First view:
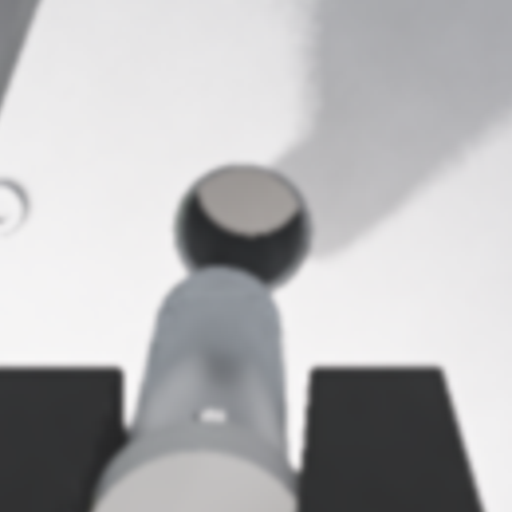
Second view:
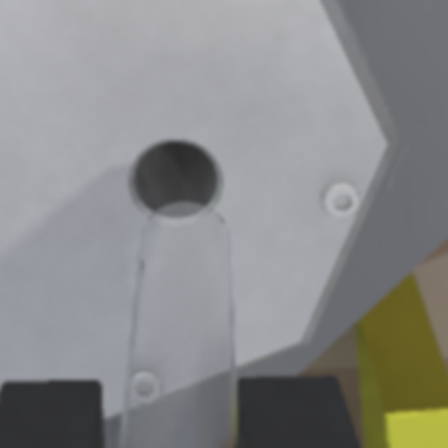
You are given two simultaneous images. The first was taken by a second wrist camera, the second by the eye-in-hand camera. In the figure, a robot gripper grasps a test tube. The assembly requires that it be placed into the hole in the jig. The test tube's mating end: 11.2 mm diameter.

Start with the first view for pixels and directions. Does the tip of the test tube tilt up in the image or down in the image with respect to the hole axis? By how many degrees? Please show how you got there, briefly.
Tip at (218, 330)
30 mm back along its center line: (210, 421)
If it were straight, that would be at (199, 433)
The difference has a component of 12.5 px up in the image
At about 13.51 px/mm, that's 12.5 / 13.51 = 0.9 mm
Its tail end leans asin(0.9 / 30) = 2° that way, so its tip points down in the image
Final answer: Down, 2°
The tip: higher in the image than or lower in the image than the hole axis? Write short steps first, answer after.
Tip at (218, 330), hole at (242, 231)
Gap along the axis ≈ 22.7 mm
Pushed straight in, it lands at (229, 271)
Its miss has a component of 40.0 px down in the image
Scale that way ≈ 10.28 px/mm
Offset = 40.0 / 10.28 = 3.9 mm
Final answer: Lower
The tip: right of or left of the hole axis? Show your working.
Tip at (218, 330), hole at (242, 231)
Gap along the axis ≈ 22.7 mm
Pushed straight in, it lands at (229, 271)
Its miss has a component of 13.4 px left
Scale that way ≈ 10.51 px/mm
Offset = 13.4 / 10.51 = 1.3 mm
Final answer: Left
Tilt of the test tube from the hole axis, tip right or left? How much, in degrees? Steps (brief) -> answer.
Tip at (218, 330)
30 mm back along its center line: (210, 421)
If it were straight, that would be at (199, 433)
The difference has a component of 11.5 px right
At about 13.99 px/mm, that's 11.5 / 13.99 = 0.8 mm
Its tail end leans asin(0.8 / 30) = 2° that way, so its tip points left
Final answer: Left, 2°
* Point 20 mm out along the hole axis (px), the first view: (234, 278)
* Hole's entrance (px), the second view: (175, 182)
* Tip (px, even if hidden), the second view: (185, 239)
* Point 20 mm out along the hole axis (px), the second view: (175, 256)
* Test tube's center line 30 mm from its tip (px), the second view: (180, 398)
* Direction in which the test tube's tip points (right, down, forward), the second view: [0.07, -0.29, 0.95]
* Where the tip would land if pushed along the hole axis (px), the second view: (184, 157)
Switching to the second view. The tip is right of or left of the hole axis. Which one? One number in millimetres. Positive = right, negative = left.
1.2
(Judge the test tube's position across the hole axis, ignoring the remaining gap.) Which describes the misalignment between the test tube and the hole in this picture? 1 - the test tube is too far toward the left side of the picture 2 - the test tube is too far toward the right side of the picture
2
